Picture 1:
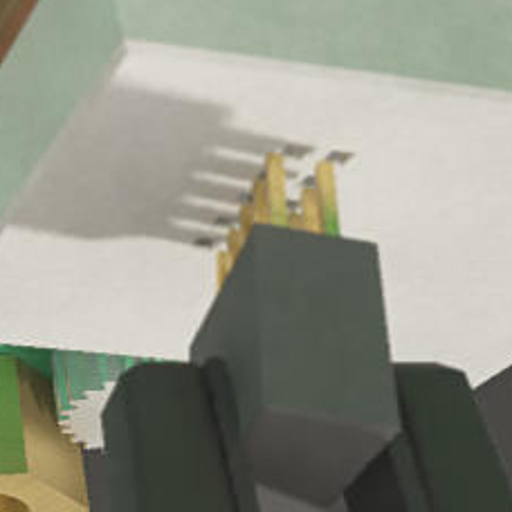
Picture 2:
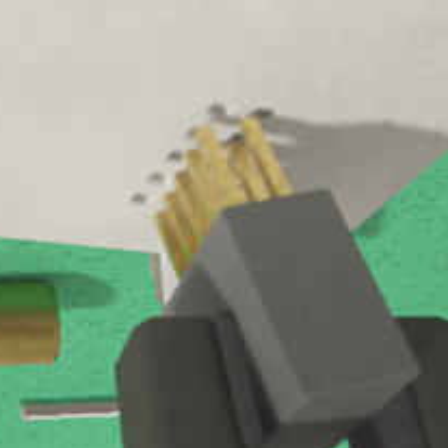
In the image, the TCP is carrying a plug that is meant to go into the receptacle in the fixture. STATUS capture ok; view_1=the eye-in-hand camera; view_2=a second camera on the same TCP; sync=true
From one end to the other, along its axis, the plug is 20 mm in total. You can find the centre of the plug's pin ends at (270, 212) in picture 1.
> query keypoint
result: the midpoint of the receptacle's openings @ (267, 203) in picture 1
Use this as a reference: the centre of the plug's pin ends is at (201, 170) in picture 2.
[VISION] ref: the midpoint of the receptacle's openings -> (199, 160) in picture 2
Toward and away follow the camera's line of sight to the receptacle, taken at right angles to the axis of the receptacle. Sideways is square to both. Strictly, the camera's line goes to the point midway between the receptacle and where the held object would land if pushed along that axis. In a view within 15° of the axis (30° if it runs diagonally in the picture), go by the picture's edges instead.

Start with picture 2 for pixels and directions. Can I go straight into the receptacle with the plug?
No. Tilt the plug's rear end 10° left and 5° towards the camera, pivoting on its leading end. Turn it 12° clockwise, as seen from its rear end. Then guide it straight in.
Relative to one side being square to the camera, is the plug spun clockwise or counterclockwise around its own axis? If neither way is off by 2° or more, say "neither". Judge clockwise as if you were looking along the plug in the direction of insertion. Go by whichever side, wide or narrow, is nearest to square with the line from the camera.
clockwise
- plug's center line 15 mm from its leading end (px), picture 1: (281, 399)
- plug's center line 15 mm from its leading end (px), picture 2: (282, 355)
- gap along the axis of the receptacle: 0.8 mm
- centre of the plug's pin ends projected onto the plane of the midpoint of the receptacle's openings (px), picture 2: (198, 160)
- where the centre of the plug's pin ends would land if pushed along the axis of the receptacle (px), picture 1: (268, 202)
